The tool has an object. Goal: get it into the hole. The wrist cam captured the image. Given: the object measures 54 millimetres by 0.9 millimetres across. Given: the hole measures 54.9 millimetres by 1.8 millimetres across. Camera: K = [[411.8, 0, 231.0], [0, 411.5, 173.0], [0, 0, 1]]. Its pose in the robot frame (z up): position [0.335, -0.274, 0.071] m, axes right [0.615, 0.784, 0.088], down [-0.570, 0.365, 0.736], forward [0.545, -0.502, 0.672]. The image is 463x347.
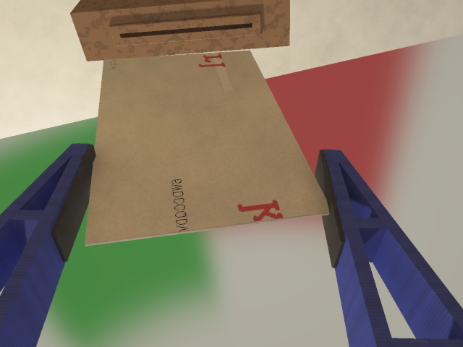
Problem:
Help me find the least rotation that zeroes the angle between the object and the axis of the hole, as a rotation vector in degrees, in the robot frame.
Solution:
[0, 0, 11]
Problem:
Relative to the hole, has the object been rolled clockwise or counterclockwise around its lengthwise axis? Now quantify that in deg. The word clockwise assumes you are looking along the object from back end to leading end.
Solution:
clockwise, 6°
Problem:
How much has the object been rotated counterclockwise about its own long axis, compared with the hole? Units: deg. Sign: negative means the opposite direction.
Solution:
-6
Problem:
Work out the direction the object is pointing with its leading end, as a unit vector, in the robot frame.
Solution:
[0.66, -0.75, 0.00]
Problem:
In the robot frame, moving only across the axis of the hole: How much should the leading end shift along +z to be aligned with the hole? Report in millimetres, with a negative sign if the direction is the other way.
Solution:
0
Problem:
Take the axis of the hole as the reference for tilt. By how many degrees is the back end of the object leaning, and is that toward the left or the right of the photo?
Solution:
11°, toward the right.
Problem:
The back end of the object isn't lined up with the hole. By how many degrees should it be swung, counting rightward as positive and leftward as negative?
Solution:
-11°
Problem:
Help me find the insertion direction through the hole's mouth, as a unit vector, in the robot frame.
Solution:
[0.80, -0.61, 0.00]
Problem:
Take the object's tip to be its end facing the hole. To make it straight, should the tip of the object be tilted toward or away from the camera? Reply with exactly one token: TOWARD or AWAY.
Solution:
TOWARD
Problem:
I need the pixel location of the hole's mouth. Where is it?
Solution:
(185, 30)
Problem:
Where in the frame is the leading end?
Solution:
(178, 55)
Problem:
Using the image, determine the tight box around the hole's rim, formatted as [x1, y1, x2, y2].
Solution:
[120, 23, 251, 38]
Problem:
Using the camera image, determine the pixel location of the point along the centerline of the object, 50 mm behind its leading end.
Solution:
(194, 133)
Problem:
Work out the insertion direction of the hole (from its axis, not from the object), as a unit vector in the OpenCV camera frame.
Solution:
[0.01, -0.67, 0.74]
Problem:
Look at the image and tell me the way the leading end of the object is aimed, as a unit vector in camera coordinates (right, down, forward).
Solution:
[-0.18, -0.65, 0.74]
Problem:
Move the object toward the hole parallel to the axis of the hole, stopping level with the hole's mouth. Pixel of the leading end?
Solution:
(184, 30)
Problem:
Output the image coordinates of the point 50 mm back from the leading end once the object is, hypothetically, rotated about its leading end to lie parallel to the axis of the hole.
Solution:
(159, 138)
